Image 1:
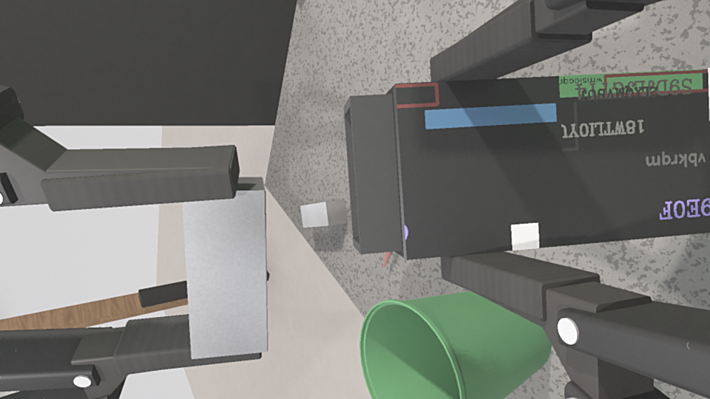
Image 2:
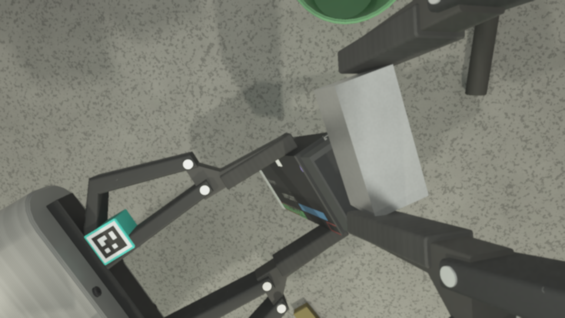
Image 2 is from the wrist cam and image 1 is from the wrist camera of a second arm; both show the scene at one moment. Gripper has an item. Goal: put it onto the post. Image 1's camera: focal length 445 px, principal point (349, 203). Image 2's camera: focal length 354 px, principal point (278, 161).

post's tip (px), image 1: (351, 176)
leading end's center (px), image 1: (265, 261)
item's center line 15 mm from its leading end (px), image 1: (211, 263)
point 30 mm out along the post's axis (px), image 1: (245, 183)
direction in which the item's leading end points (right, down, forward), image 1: [0.98, -0.02, 0.22]
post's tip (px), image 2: (347, 186)
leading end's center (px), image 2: (356, 139)
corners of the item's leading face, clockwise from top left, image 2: (313, 90), (363, 71), (396, 184), (350, 204)
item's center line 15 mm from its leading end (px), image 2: (376, 142)
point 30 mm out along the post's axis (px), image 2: (385, 193)
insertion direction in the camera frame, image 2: [-0.29, -0.02, 0.96]
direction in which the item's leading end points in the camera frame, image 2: [-0.23, -0.13, 0.97]
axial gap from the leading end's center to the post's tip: 26.4 mm
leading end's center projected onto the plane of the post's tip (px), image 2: (327, 141)
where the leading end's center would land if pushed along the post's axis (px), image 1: (356, 253)
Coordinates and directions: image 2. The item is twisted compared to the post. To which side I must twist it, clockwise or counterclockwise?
Counterclockwise
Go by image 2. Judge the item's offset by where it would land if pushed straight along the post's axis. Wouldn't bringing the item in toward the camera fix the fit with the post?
No
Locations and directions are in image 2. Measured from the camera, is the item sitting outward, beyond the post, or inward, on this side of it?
Inward
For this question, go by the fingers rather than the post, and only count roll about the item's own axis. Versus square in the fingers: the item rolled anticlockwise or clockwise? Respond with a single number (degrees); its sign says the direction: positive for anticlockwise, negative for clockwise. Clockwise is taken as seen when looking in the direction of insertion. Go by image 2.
17.5
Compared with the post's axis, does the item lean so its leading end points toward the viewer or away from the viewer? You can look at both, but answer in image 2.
away
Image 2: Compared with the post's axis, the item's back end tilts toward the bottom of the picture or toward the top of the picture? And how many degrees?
6.4 deg down
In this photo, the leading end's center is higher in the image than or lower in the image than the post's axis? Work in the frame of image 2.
higher
